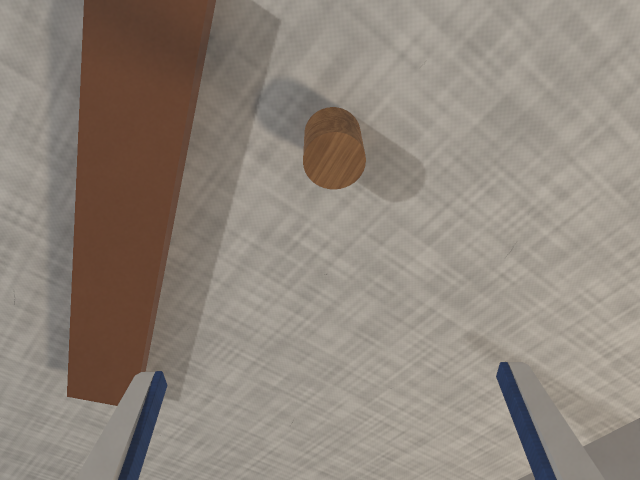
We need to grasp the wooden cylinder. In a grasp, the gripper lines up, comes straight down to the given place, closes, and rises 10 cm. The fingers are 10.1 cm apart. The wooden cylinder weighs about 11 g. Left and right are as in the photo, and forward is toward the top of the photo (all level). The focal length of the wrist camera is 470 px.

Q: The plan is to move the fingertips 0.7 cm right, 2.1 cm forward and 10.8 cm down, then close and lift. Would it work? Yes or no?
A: Yes

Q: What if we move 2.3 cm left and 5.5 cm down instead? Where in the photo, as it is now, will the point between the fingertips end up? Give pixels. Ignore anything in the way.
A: (269, 261)

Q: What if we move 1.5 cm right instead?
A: (381, 372)

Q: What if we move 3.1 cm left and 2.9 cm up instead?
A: (211, 467)

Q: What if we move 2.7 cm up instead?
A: (333, 459)

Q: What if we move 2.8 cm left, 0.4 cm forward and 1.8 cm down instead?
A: (245, 322)

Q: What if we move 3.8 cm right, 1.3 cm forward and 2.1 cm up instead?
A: (482, 407)

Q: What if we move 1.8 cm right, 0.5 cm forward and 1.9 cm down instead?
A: (383, 316)
